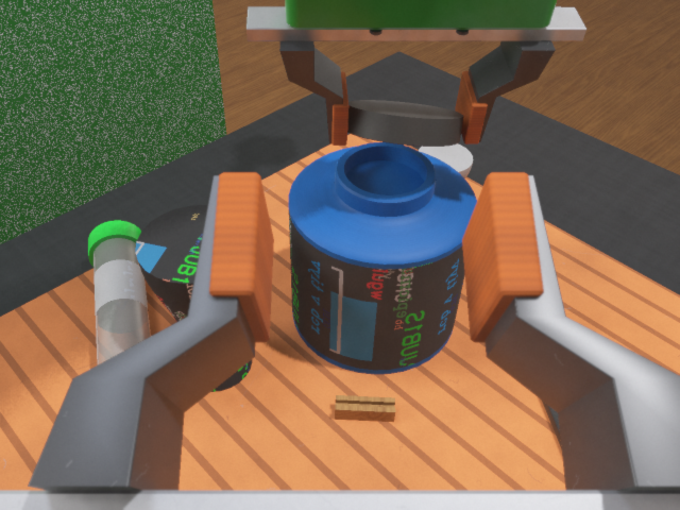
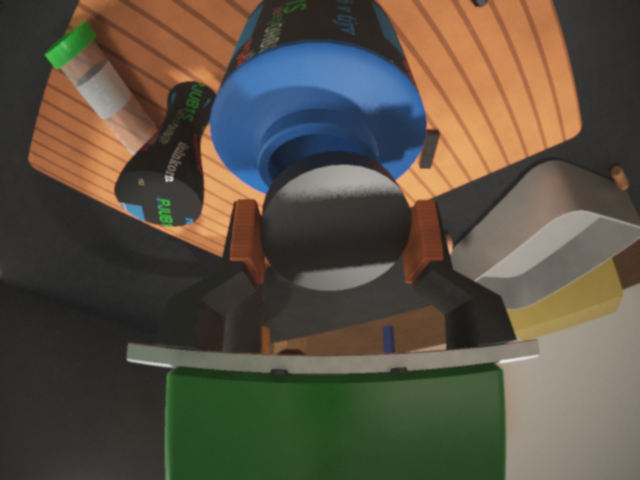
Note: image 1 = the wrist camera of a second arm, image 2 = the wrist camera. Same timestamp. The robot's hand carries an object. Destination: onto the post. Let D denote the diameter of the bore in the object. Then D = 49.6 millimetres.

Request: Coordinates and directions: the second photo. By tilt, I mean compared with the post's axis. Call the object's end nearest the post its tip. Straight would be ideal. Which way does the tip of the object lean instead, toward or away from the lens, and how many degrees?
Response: Away from the lens, 23°
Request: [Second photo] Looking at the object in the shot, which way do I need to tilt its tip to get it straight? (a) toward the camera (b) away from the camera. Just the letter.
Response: a
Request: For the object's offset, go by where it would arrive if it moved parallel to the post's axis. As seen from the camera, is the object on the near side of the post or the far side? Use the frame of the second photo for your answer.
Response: far
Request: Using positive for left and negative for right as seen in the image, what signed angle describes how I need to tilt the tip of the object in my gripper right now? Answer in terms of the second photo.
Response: -6°
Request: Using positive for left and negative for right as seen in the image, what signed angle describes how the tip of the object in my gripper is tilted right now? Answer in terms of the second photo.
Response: 6°
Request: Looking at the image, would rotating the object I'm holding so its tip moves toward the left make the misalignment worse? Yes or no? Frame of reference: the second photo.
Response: Yes
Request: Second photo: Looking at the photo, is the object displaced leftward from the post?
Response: No
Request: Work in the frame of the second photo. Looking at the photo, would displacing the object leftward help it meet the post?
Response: Yes
